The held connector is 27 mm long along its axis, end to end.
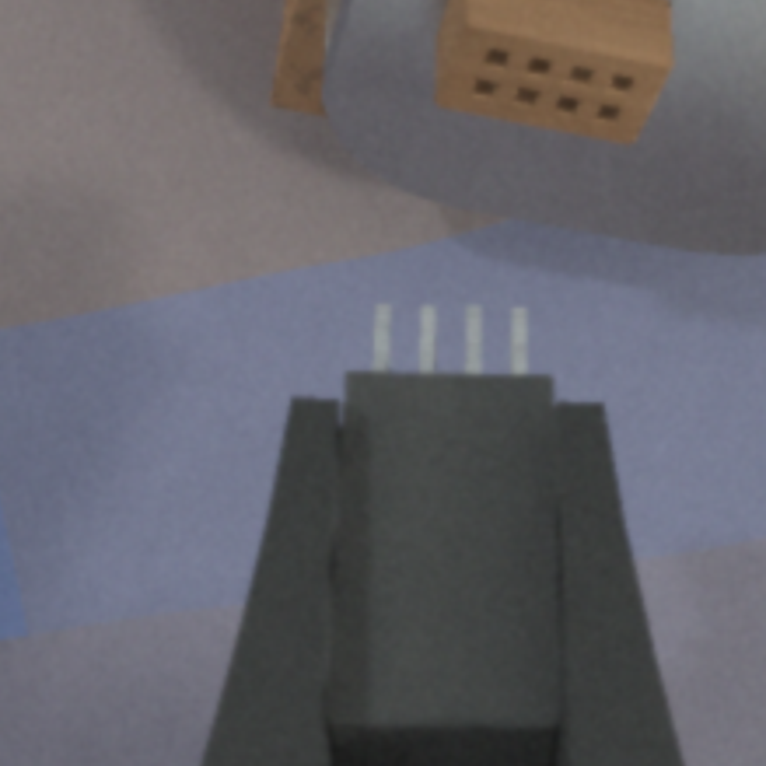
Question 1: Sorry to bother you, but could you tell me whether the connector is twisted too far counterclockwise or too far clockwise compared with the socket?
Counterclockwise
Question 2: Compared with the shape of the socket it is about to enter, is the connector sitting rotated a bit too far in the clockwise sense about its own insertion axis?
No
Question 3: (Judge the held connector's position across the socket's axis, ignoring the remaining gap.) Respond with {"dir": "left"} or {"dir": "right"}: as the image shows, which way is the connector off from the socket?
{"dir": "left"}
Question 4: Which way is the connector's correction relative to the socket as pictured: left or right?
Right
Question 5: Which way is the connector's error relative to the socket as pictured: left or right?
Left
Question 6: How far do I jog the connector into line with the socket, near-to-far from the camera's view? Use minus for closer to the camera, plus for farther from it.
-3.8 mm
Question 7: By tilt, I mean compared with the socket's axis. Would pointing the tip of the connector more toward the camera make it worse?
No
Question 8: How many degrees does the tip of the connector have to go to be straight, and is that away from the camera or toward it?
4°, toward the camera
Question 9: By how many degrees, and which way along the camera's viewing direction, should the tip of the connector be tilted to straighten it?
4° toward the camera
